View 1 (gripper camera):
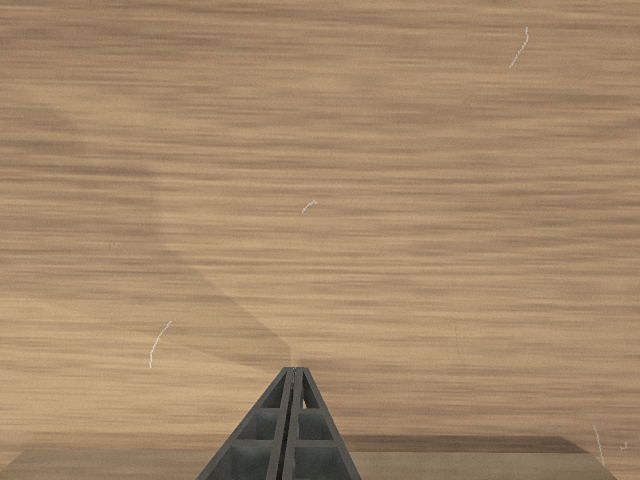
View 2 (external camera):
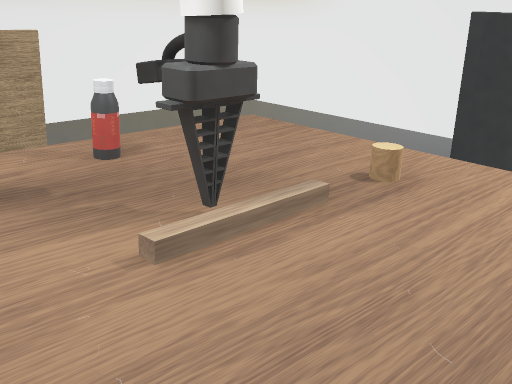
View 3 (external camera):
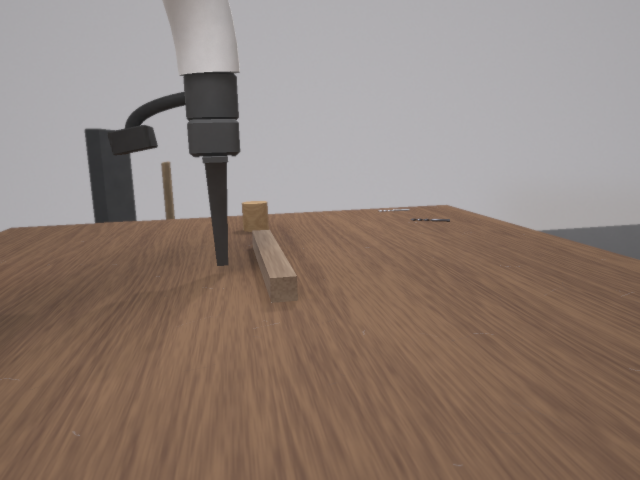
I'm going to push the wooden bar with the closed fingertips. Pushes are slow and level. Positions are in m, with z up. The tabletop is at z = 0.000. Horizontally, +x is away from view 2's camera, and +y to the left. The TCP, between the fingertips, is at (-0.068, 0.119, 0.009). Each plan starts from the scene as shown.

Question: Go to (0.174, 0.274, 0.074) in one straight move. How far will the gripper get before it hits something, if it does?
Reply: About 0.263 m

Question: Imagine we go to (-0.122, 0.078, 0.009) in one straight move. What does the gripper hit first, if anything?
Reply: The wooden bar

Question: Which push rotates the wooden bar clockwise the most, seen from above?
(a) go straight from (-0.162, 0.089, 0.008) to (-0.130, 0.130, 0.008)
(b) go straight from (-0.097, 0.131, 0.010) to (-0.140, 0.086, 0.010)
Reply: (a)
